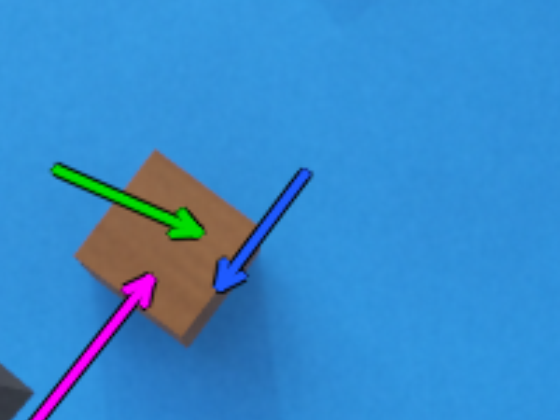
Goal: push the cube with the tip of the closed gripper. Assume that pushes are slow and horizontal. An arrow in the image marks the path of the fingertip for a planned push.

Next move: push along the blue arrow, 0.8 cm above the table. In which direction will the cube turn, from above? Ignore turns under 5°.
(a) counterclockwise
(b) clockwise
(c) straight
b
